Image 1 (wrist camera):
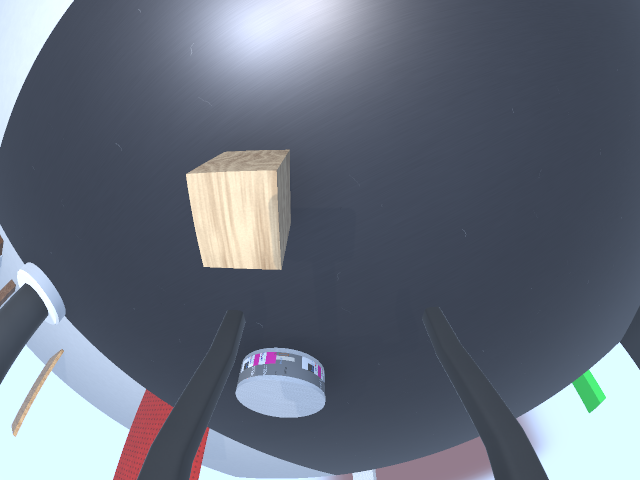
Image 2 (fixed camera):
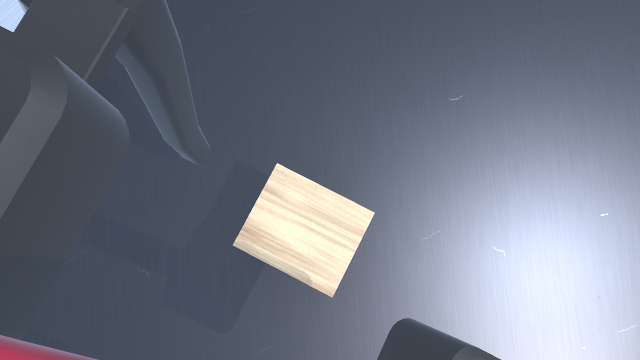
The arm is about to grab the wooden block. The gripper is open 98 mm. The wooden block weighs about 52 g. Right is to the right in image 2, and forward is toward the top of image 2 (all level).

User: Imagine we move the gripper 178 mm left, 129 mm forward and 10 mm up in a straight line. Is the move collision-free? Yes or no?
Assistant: Yes
